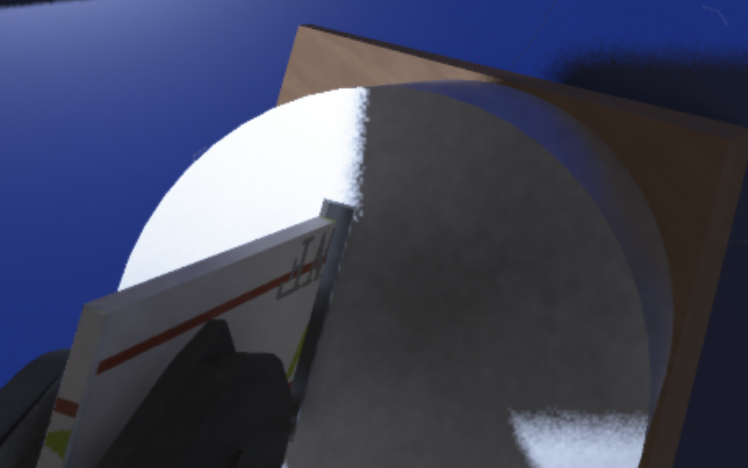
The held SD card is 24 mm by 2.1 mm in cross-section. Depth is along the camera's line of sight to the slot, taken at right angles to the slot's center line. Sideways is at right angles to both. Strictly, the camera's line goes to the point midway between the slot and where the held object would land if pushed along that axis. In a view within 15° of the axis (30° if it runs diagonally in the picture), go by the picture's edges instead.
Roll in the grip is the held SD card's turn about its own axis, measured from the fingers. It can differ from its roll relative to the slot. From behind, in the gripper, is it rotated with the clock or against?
with
